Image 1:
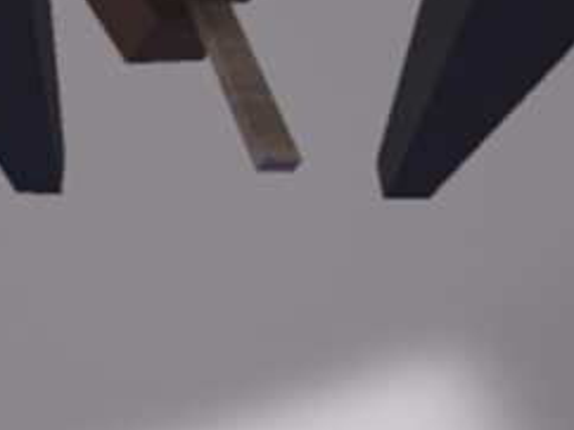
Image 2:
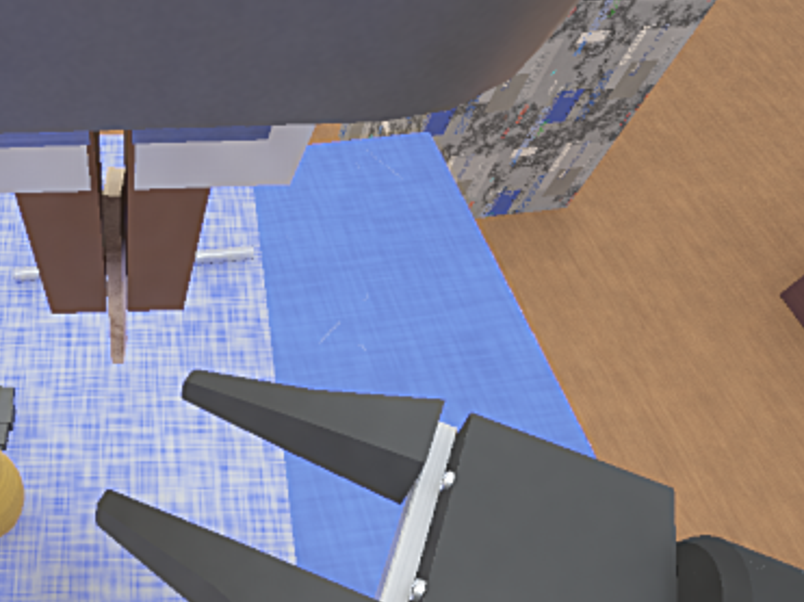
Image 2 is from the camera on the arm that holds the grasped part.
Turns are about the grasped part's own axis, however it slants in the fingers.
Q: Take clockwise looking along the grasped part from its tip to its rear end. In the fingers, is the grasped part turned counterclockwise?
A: yes
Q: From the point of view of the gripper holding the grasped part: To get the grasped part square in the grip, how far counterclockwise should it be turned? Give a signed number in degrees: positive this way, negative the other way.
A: 8.7
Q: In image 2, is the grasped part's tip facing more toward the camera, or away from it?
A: away
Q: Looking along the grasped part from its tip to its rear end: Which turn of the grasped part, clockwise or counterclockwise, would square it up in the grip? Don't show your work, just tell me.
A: clockwise
